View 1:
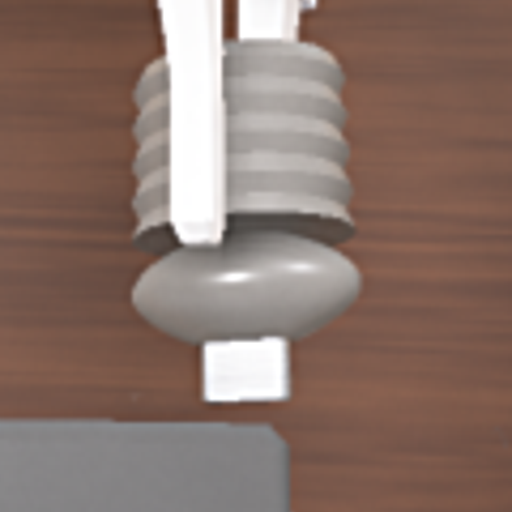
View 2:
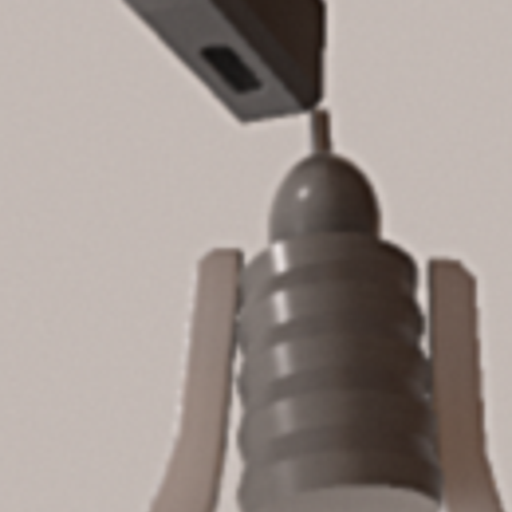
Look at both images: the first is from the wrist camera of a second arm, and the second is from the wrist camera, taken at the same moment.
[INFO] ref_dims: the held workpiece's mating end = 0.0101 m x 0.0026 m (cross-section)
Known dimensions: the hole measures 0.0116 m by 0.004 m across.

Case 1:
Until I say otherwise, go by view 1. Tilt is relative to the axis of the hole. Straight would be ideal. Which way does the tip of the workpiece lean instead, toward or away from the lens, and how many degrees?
Toward the lens, 6.0°
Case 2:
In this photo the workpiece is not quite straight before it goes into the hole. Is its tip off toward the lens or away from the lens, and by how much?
Toward the lens, 6.0°
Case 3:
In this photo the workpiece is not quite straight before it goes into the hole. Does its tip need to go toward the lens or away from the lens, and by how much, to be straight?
Away from the lens, 6.0°
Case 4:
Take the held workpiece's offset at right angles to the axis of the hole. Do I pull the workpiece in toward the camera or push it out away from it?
Pull it in toward the camera, 7.1 mm.
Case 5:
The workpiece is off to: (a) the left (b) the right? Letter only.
b
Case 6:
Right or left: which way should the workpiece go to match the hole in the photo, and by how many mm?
Left, 11.4 mm
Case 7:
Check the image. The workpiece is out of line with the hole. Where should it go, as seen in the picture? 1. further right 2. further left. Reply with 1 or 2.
2
